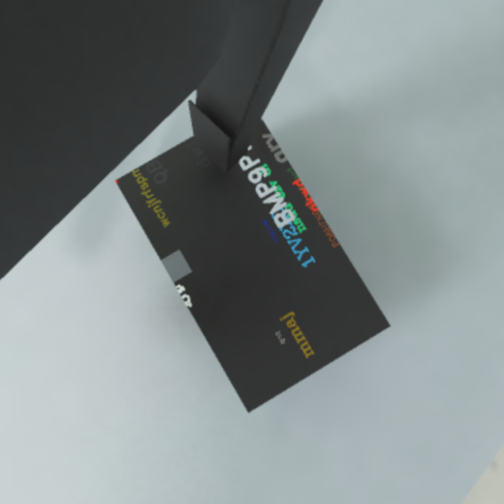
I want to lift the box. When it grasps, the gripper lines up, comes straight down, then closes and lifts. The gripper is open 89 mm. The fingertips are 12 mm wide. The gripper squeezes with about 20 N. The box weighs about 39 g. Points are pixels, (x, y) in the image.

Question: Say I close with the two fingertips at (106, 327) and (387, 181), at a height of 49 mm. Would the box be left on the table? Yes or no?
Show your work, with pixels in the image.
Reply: Way in: clear.
Between the pads: nothing. They close 7 mm short of it.
Answer: Yes
